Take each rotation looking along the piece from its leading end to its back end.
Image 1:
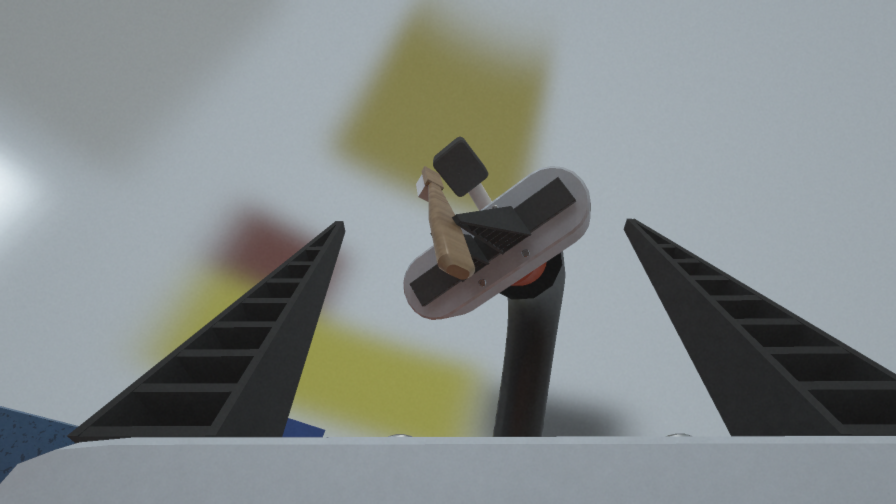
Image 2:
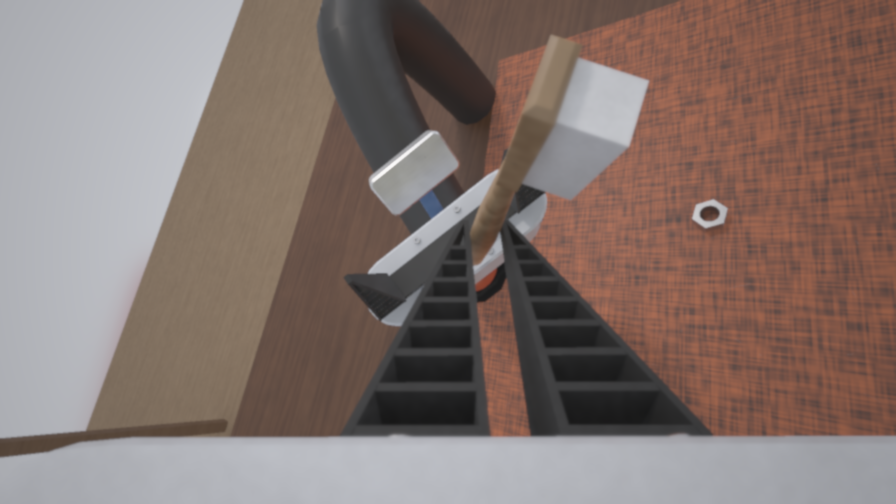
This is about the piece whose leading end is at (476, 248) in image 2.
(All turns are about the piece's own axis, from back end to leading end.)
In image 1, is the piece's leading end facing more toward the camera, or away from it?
toward
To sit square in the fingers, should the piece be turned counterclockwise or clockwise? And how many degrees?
clockwise, 20°
